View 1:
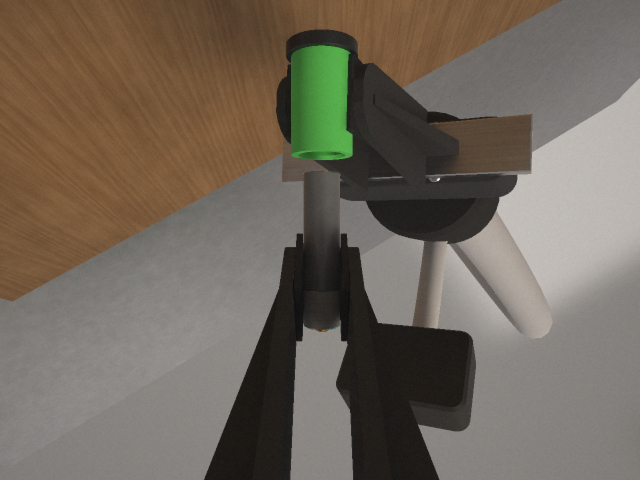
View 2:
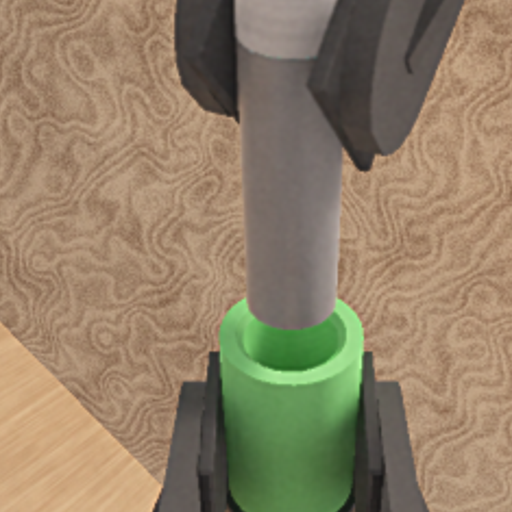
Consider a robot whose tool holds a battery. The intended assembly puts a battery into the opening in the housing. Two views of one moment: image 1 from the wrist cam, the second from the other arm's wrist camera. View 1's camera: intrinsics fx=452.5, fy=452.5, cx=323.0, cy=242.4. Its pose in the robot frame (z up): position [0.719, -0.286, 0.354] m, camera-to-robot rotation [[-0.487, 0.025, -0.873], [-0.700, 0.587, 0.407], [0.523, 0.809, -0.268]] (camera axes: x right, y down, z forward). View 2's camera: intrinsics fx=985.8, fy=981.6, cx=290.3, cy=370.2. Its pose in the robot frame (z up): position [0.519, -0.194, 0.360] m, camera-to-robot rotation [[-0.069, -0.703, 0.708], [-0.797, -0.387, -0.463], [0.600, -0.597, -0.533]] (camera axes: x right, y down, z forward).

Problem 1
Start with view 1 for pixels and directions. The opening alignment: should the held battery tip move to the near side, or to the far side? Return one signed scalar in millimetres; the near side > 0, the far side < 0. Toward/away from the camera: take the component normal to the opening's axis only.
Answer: 0.0

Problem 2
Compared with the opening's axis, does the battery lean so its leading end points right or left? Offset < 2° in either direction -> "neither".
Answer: neither
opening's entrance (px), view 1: [321, 155]
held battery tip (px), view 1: [321, 172]
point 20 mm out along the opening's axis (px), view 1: [321, 225]
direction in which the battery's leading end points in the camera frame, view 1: [0.00, -1.00, -0.03]
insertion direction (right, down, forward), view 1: [0.00, -1.00, -0.03]
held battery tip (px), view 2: [291, 302]
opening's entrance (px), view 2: [291, 333]
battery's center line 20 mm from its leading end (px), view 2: [292, 154]
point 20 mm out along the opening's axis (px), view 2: [291, 194]
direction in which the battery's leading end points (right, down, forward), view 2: [0.00, 0.71, 0.70]
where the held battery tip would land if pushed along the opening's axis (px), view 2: [291, 333]
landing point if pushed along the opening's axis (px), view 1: [321, 155]
